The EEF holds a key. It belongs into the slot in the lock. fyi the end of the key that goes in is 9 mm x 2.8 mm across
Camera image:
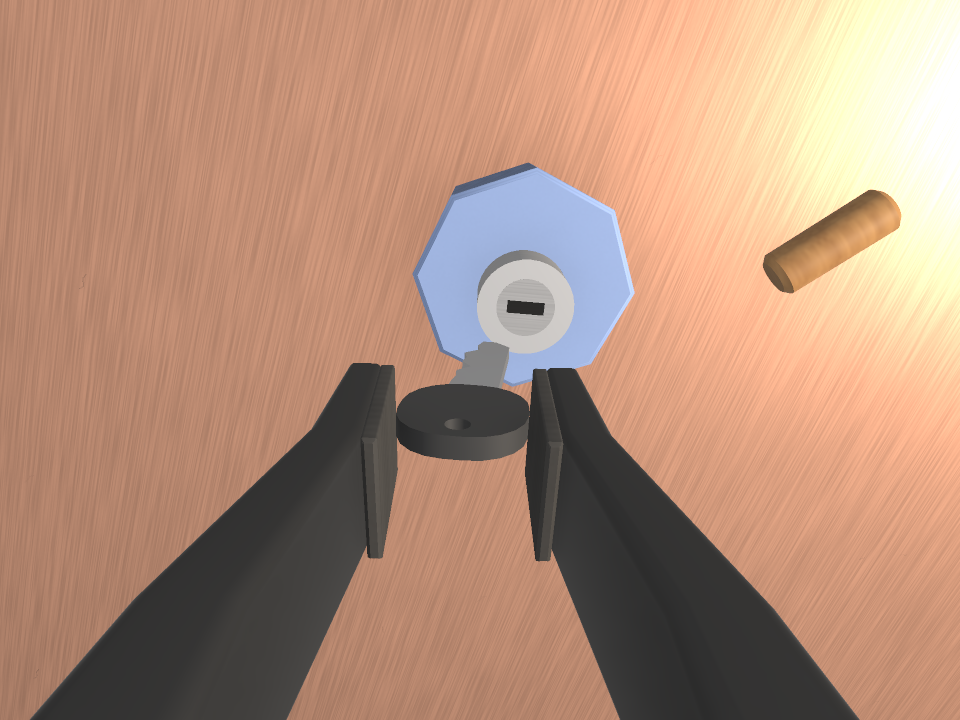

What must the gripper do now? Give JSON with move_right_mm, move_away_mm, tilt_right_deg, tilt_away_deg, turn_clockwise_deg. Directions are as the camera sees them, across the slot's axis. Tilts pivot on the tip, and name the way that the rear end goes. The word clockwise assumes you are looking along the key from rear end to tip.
{"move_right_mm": 9.7, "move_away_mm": -0.4, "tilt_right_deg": 7, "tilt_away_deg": 2, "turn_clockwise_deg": 3}
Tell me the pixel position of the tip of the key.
x=489, y=348
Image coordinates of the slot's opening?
x=525, y=307
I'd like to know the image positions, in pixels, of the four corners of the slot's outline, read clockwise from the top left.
x=507, y=300, x=544, y=303, x=543, y=315, x=506, y=312
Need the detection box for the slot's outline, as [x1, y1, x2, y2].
[506, 300, 544, 315]
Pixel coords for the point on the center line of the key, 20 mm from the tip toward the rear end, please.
x=477, y=380
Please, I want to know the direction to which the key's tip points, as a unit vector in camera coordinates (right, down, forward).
[0.12, -0.31, 0.94]
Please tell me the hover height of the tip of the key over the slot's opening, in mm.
26.4
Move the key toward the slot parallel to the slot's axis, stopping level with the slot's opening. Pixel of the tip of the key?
x=488, y=315
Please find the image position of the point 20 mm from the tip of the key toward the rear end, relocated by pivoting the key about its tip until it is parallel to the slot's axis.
x=490, y=382
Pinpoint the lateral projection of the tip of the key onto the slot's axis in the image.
x=533, y=339
